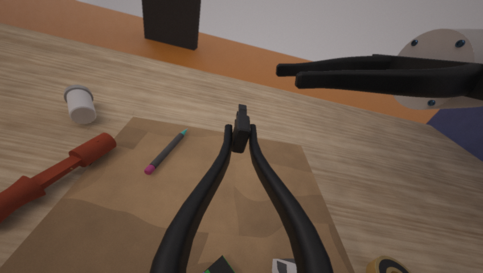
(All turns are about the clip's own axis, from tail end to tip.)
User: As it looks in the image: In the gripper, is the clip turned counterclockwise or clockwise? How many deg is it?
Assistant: clockwise, 13°
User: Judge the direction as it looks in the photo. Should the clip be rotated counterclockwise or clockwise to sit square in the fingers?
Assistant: counterclockwise
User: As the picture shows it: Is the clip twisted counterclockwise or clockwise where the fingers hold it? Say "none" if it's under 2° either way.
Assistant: clockwise
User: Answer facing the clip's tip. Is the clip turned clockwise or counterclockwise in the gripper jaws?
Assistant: counterclockwise
